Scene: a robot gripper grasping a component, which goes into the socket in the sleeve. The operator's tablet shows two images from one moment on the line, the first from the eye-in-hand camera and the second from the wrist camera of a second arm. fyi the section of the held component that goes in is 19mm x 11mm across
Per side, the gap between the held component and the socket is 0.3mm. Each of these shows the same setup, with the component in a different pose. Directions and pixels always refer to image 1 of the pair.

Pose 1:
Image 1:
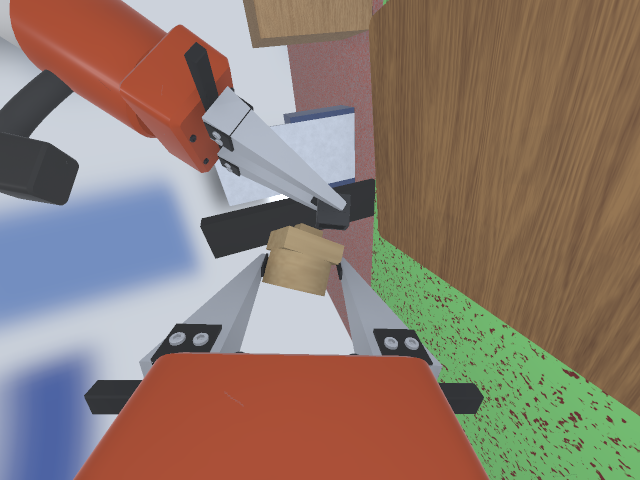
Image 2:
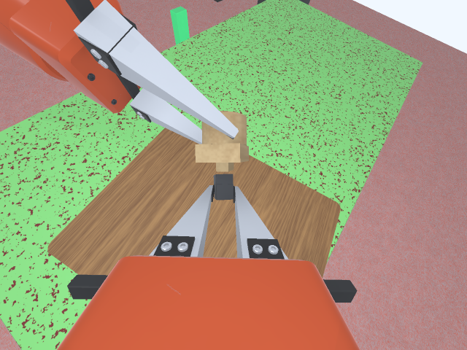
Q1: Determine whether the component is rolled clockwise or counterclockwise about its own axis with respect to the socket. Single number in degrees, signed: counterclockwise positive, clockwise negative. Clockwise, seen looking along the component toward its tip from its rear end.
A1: -26
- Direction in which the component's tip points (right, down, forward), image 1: [0.22, -0.95, 0.21]

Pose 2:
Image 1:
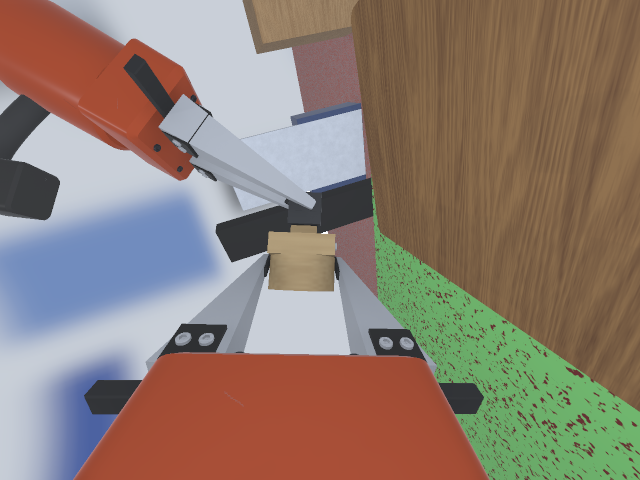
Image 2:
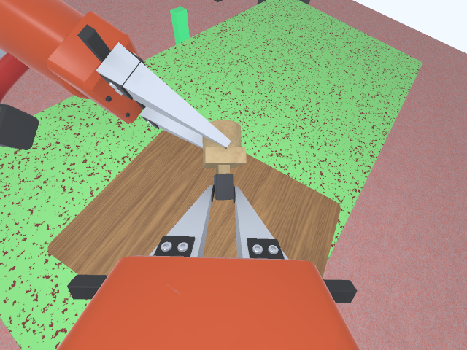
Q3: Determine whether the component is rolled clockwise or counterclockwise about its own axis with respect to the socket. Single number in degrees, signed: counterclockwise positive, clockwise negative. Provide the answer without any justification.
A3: 0
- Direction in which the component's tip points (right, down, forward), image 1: [0.04, -0.98, 0.19]

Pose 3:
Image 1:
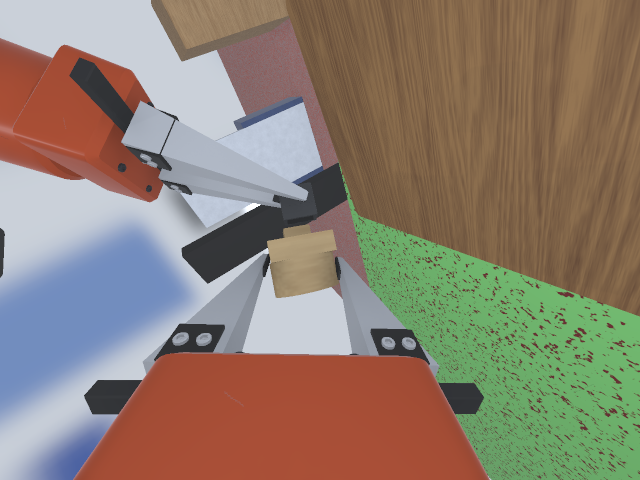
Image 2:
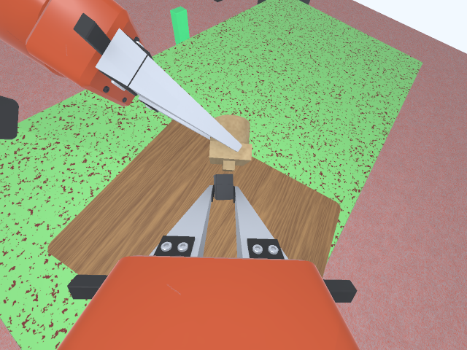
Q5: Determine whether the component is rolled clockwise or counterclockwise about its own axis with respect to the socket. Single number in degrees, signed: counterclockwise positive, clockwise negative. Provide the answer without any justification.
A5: -7
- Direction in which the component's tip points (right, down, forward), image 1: [-0.20, -0.98, 0.08]

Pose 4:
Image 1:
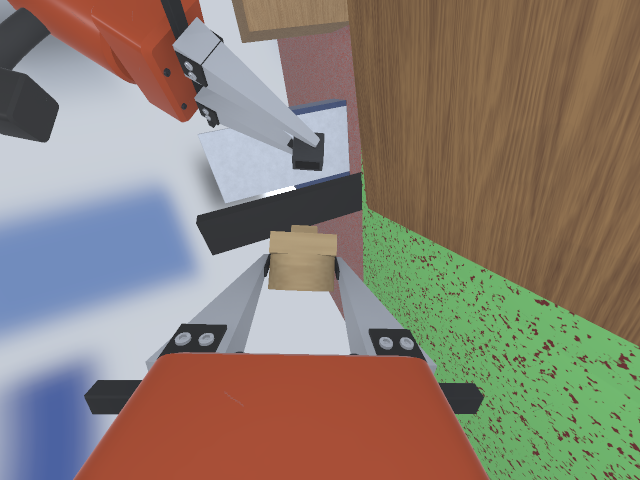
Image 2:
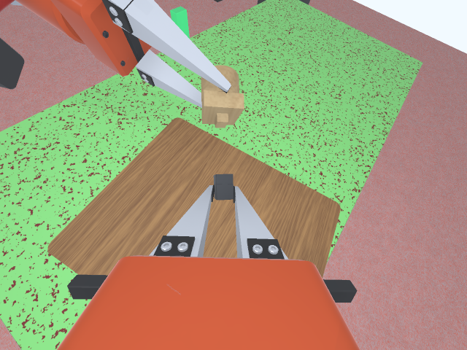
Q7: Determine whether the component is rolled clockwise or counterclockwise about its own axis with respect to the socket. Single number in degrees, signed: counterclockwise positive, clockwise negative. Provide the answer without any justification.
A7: 0
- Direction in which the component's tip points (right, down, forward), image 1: [0.04, -0.98, 0.19]

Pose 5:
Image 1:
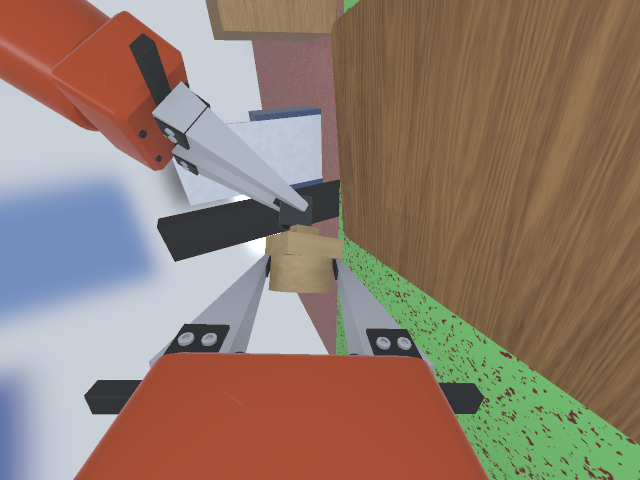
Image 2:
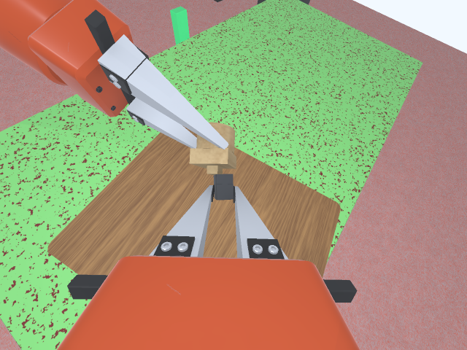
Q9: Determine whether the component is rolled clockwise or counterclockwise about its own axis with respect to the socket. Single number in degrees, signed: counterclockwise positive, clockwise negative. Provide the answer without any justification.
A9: -23
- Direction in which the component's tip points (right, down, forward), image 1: [0.05, -0.99, 0.14]
